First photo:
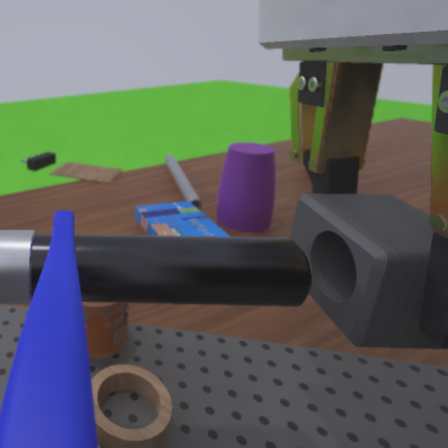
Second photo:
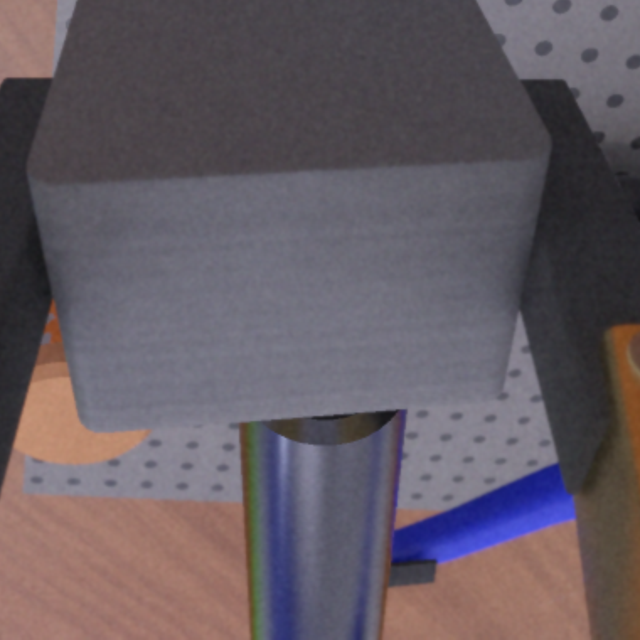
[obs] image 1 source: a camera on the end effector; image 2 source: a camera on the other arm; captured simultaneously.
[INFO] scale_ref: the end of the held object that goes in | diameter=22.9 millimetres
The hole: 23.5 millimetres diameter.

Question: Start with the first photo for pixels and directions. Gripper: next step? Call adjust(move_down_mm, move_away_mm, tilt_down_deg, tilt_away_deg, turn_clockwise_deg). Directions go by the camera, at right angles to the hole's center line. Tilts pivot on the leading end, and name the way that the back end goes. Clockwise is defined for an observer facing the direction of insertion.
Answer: adjust(-2.2, -1.7, 0, 0, 0)
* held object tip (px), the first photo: [294, 271]
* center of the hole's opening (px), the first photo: [331, 265]
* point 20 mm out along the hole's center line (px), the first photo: [271, 264]
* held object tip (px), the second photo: [323, 354]
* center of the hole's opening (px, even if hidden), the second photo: [329, 309]
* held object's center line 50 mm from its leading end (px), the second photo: [318, 562]
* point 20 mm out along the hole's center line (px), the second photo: [326, 414]
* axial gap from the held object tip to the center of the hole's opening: 11.5 mm
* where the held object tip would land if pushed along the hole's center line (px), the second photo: [325, 291]
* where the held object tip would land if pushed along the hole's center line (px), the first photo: [329, 272]

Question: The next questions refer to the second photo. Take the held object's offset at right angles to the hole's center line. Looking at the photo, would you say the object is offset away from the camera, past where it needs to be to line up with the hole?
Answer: Yes

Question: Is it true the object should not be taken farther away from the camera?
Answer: Yes
